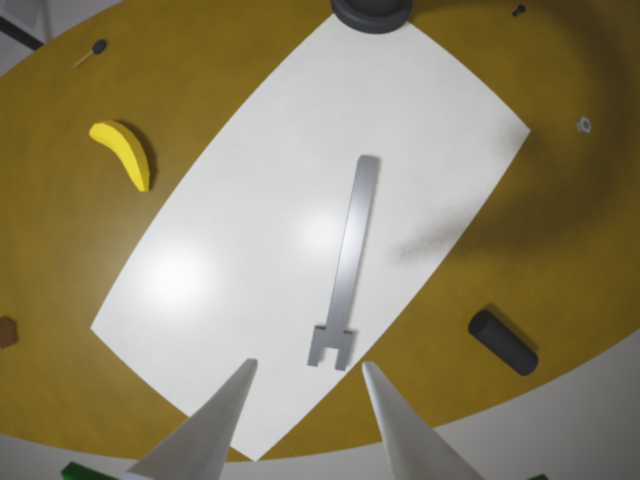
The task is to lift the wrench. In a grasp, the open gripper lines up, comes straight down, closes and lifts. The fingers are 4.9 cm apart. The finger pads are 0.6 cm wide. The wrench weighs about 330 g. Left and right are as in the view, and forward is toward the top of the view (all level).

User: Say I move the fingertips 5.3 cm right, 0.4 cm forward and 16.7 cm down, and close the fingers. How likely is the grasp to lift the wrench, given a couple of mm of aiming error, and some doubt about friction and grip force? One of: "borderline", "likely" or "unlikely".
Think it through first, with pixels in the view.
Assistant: Open fingertips: (342, 287) and (391, 287)
Their height above the table: -0.4 cm
Way in: a finger hits the wrench at (339, 292).
Answer: unlikely
